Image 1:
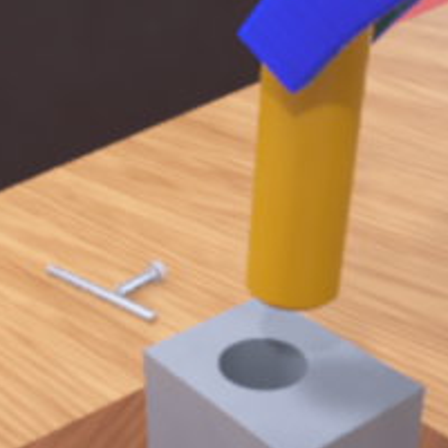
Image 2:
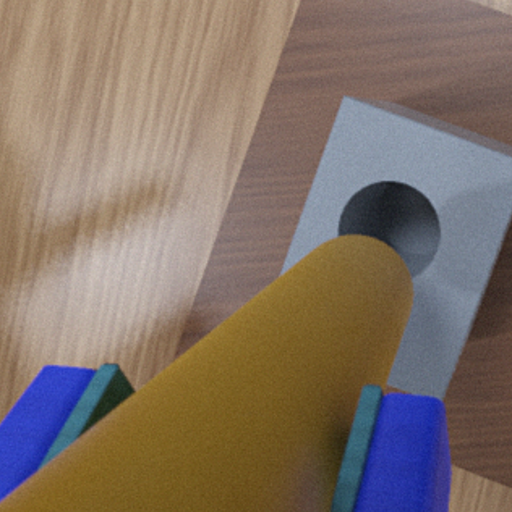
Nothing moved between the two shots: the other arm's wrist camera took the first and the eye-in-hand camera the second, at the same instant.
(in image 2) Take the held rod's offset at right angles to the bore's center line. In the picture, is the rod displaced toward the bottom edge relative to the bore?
Yes
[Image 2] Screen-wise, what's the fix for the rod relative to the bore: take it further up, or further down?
Take it further up on the screen.
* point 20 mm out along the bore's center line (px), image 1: (264, 300)
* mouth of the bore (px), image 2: (389, 232)
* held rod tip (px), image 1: (291, 293)
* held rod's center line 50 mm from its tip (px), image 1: (311, 97)
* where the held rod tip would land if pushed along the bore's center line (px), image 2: (385, 266)
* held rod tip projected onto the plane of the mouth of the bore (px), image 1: (287, 373)
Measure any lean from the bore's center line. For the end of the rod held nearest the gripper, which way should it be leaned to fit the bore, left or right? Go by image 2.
left
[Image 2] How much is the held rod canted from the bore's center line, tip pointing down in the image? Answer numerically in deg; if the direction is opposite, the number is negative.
-1
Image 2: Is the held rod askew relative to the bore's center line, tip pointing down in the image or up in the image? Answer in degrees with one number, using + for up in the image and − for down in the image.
1
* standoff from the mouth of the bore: 25.1 mm
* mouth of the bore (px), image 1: (262, 363)
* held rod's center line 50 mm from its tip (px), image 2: (284, 392)
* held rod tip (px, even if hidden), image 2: (354, 292)
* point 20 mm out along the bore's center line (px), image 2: (365, 247)
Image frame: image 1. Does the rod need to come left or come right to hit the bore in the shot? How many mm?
Left, 6.7 mm
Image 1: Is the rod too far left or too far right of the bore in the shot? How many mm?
Right, 6.7 mm
